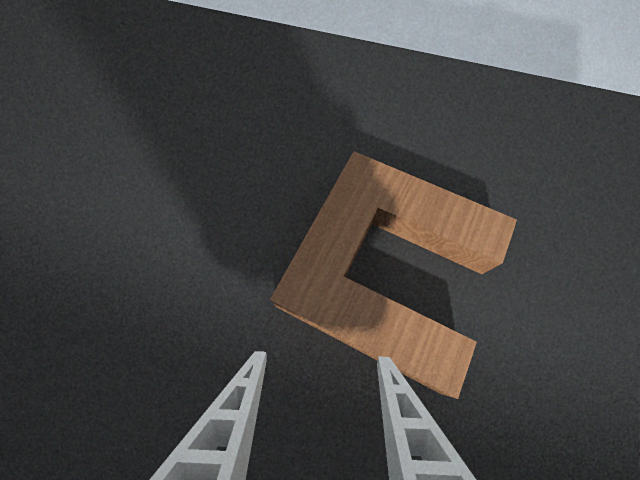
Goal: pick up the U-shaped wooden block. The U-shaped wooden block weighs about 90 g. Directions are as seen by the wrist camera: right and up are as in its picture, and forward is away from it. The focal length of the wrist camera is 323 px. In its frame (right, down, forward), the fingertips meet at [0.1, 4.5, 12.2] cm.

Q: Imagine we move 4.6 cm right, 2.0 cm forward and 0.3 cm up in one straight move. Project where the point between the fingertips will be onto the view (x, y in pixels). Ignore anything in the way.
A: [426, 333]

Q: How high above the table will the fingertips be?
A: 3.5 cm

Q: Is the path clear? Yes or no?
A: Yes

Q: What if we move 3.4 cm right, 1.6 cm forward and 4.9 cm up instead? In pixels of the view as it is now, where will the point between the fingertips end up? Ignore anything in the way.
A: [400, 230]
